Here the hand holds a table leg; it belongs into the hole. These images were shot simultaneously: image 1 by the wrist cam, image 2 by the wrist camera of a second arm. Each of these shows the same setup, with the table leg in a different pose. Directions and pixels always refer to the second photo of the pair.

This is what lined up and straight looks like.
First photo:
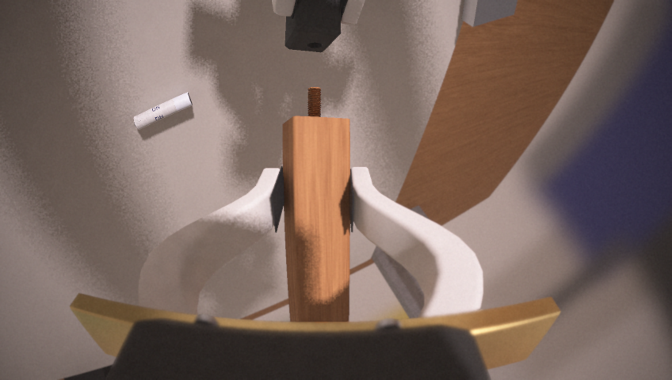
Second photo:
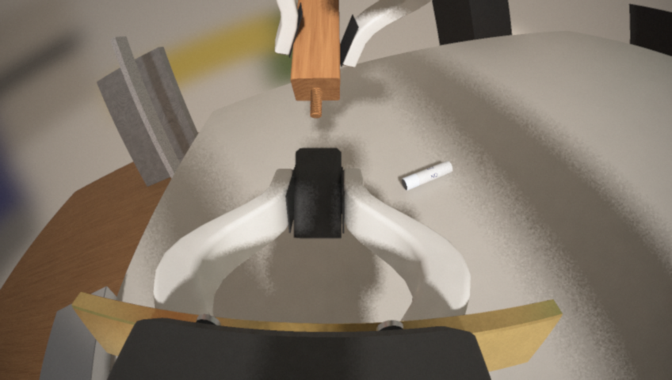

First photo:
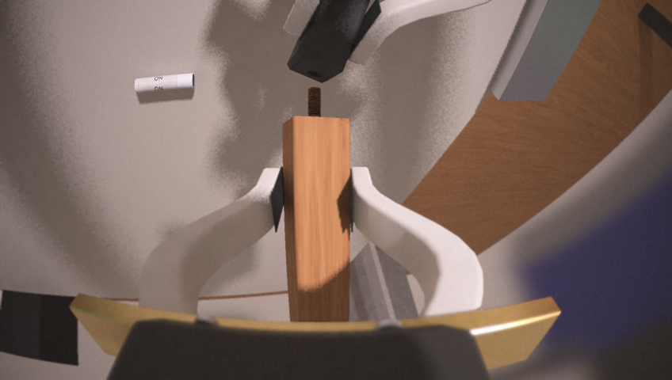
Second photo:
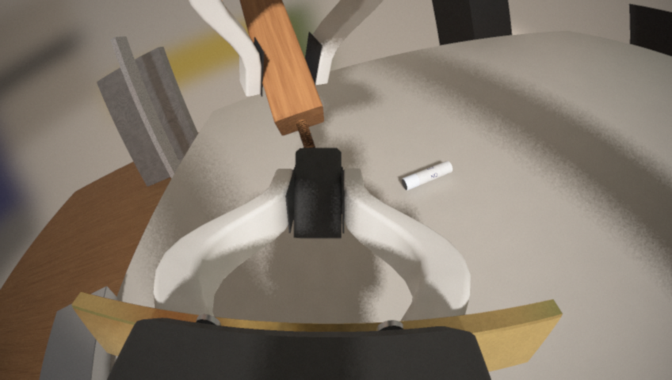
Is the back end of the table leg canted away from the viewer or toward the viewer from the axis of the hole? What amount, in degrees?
Toward, 3°

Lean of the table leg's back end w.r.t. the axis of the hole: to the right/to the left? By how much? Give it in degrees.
Left, 20°

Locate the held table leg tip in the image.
(310, 148)

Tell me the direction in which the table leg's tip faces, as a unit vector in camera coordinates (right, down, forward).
[0.33, 0.94, -0.10]

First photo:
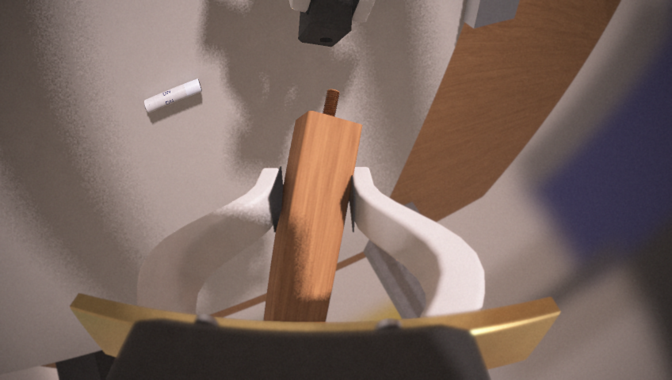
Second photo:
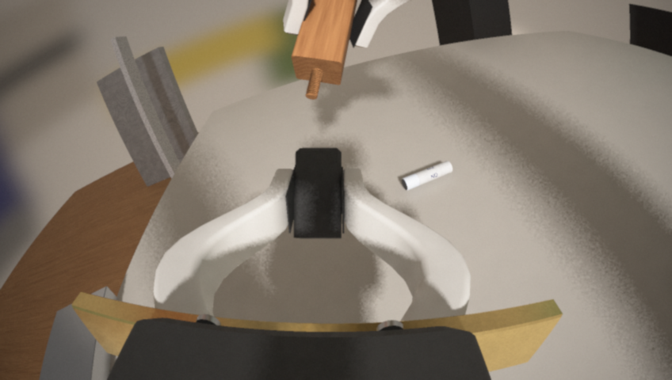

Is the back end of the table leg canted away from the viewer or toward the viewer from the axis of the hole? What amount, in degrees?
Toward, 4°

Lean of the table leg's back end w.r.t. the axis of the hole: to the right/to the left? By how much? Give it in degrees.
Right, 10°

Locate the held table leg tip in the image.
(311, 97)

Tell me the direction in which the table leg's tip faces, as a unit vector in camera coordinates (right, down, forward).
[-0.18, 0.98, -0.12]

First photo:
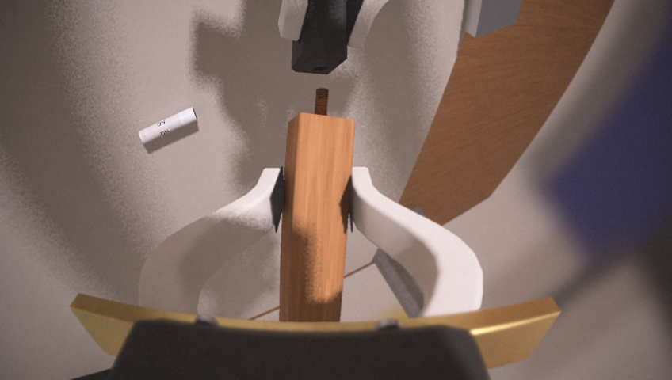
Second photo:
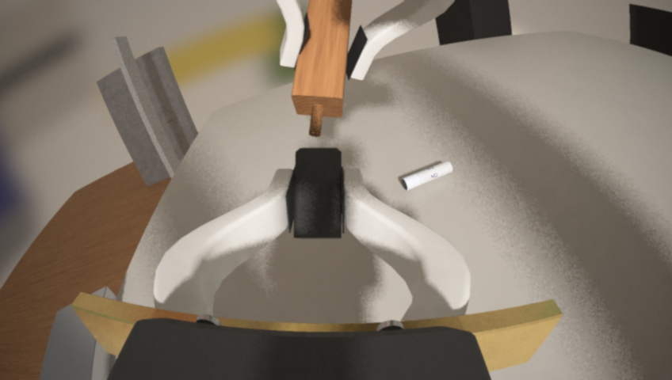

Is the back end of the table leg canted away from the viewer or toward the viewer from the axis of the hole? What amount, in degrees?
Toward, 2°

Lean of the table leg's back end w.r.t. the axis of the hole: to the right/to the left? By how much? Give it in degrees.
Right, 5°

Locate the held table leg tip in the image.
(314, 134)

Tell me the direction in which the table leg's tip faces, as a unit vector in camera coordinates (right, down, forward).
[-0.09, 0.99, -0.15]

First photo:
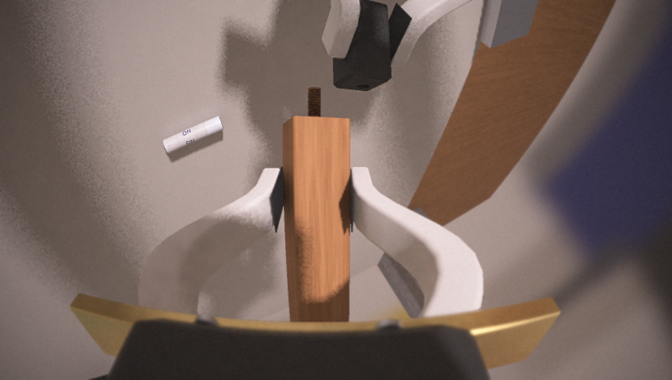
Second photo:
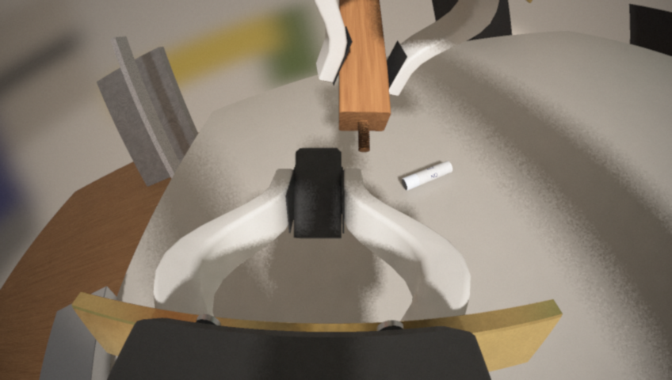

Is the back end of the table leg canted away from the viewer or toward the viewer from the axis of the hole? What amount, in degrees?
0°

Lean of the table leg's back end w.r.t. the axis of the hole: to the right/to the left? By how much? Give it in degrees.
0°

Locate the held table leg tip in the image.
(364, 150)

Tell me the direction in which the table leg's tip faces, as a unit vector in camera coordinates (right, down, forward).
[0.00, 0.98, -0.18]

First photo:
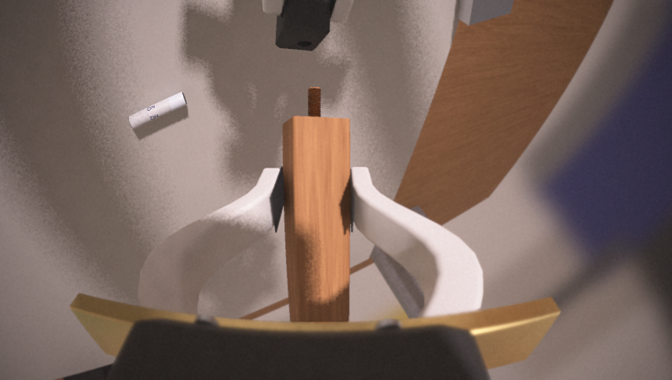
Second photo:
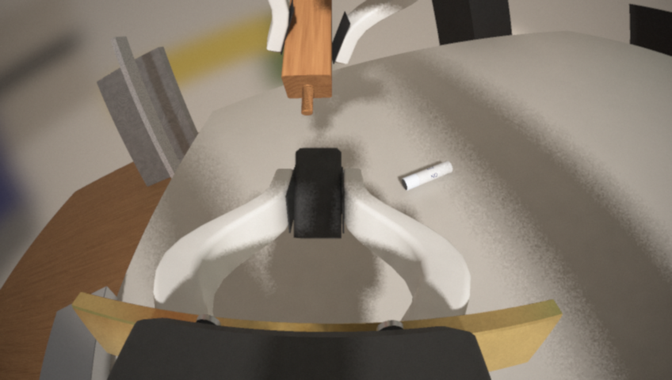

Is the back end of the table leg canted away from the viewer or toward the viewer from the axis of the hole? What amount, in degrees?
0°

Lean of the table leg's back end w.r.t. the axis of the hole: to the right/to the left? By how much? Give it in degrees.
0°

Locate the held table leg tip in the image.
(306, 113)

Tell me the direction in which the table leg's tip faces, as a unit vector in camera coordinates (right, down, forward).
[0.00, 0.98, -0.18]
